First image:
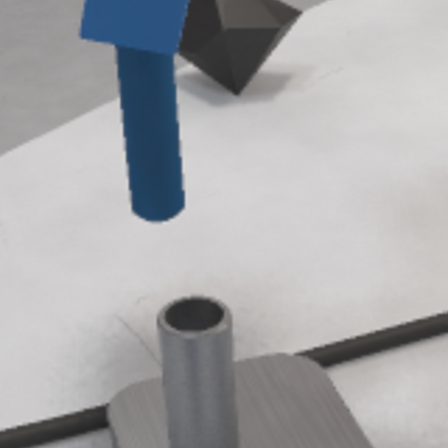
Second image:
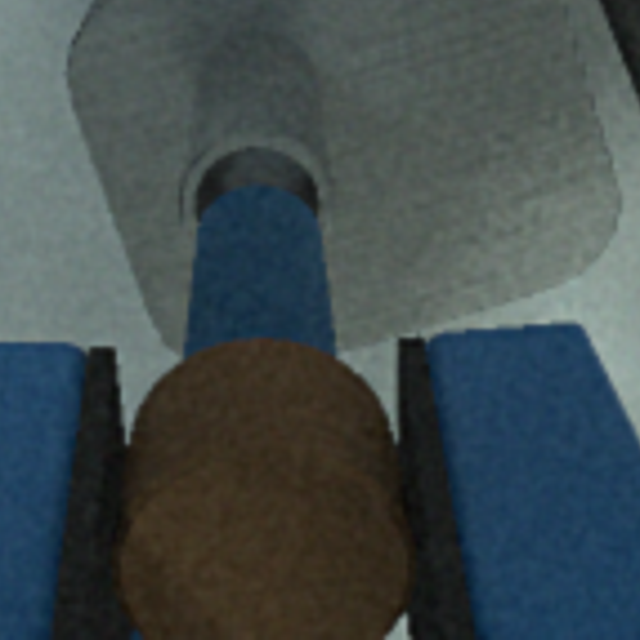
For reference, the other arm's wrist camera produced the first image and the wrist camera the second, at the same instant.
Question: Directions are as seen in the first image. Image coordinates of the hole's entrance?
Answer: [194, 315]

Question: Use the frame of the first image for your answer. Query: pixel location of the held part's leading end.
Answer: [159, 212]

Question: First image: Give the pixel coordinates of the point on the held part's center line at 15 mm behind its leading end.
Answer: [151, 135]

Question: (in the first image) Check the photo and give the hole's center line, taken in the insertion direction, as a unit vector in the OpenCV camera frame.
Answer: [-0.05, 0.86, 0.51]

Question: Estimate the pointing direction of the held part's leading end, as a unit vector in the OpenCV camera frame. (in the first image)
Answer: [-0.03, 0.86, 0.51]

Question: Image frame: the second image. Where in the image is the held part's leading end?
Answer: [258, 237]

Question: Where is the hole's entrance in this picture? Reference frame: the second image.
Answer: [256, 204]

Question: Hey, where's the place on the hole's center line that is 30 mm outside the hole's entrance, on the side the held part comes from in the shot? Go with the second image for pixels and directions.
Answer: [257, 341]

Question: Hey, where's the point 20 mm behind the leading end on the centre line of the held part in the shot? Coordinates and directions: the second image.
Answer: [260, 339]

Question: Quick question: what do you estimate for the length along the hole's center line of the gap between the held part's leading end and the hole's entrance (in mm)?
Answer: 21.5

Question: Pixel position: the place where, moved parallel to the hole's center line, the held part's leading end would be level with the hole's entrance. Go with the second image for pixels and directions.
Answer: [258, 152]

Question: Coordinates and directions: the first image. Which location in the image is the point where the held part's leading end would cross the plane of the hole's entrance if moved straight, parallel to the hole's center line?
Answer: [167, 315]
